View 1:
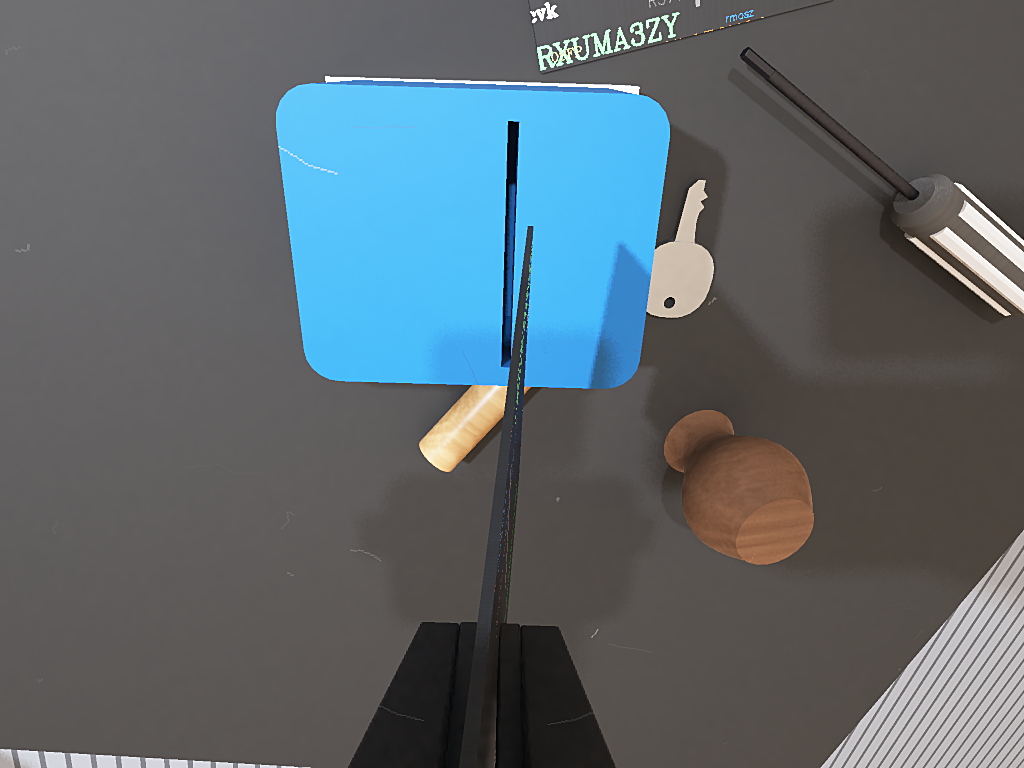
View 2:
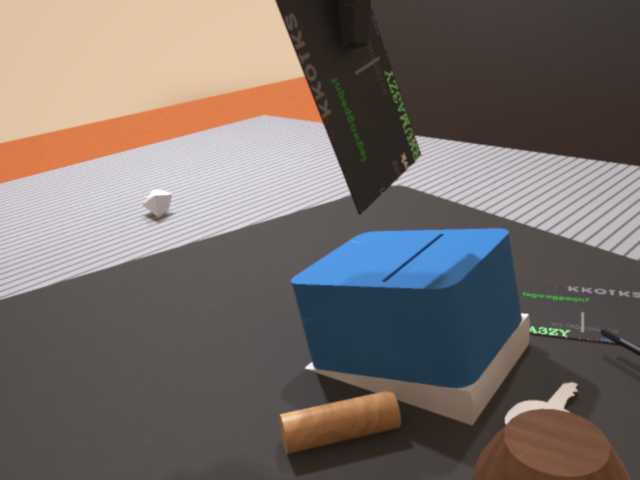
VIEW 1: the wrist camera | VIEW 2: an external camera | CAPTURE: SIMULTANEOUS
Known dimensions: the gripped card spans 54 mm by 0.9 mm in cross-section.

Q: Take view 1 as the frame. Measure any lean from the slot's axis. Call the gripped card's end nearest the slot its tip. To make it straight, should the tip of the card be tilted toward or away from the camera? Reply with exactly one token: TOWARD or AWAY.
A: AWAY
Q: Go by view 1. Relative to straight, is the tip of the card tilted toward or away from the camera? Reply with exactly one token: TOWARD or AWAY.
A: TOWARD
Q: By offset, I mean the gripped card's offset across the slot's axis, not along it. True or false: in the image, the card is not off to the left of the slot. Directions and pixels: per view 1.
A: True
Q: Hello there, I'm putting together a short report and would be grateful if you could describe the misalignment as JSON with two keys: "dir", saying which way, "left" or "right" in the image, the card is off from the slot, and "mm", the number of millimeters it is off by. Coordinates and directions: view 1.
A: {"dir": "right", "mm": 2.4}
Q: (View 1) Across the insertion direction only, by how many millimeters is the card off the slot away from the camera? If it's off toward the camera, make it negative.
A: +10.9 mm
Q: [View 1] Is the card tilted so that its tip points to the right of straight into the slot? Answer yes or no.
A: yes
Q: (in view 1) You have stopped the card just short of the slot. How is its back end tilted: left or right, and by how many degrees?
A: Left, 4.1°
